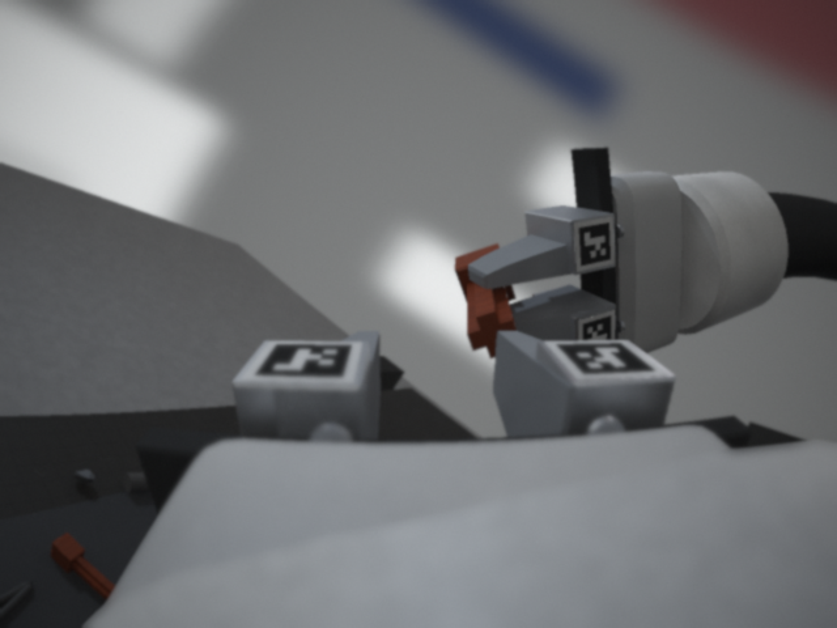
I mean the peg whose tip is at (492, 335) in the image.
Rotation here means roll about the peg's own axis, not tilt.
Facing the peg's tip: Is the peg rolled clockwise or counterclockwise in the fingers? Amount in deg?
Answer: Counterclockwise, 12°

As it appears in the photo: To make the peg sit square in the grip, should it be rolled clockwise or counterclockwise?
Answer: Clockwise

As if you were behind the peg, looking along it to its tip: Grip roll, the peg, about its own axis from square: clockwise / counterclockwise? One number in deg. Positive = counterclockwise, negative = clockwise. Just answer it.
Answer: -12

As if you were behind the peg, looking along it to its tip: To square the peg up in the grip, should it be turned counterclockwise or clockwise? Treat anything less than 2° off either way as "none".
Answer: Counterclockwise
